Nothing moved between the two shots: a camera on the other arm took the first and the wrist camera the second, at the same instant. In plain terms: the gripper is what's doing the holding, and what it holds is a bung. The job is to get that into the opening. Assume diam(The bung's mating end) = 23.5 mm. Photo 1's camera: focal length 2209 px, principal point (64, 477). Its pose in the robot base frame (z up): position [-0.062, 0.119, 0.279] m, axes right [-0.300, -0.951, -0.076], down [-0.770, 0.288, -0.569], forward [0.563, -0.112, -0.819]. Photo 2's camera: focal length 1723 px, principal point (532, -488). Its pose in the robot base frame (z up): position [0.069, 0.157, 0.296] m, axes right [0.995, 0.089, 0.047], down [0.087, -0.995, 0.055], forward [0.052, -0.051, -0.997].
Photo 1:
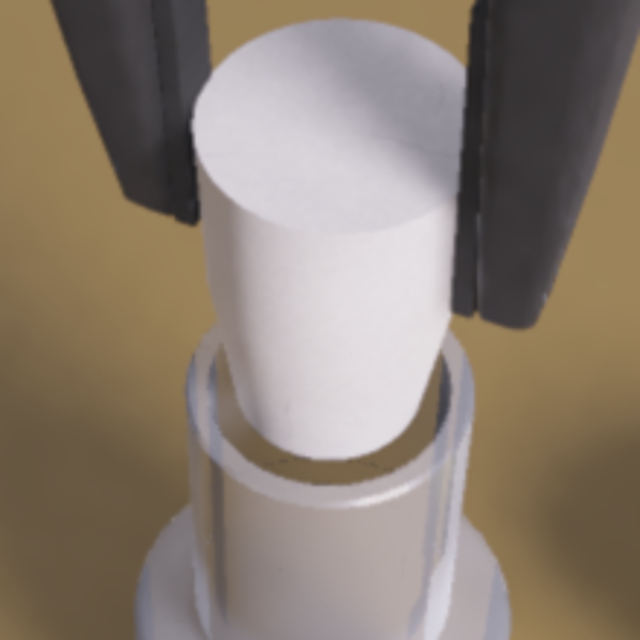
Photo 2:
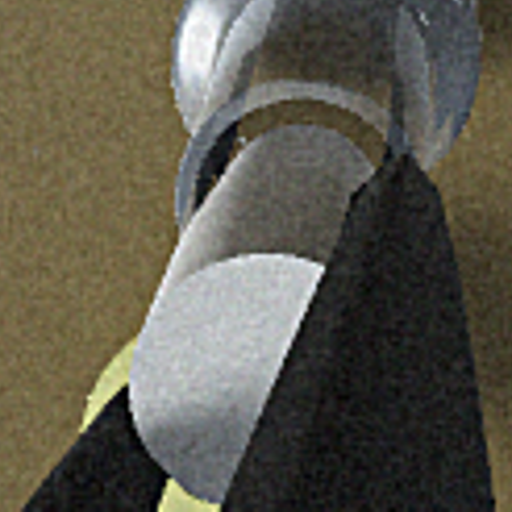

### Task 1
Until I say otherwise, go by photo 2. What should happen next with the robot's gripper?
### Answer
It's lined up and straight, so push it straight in.
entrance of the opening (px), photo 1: (329, 386)
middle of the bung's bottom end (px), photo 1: (328, 383)
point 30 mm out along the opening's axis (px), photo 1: (336, 179)
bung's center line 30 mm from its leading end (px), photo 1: (337, 176)
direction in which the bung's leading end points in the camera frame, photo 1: [0.07, 0.57, 0.82]
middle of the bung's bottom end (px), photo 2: (301, 202)
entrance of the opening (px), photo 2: (299, 201)
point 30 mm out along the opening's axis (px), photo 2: (272, 342)
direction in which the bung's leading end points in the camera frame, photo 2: [-0.04, -0.06, 1.00]
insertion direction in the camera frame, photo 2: [-0.05, -0.06, 1.00]
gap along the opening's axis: 0 mm
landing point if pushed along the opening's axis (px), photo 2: (301, 201)
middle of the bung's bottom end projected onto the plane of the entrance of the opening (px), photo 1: (328, 384)
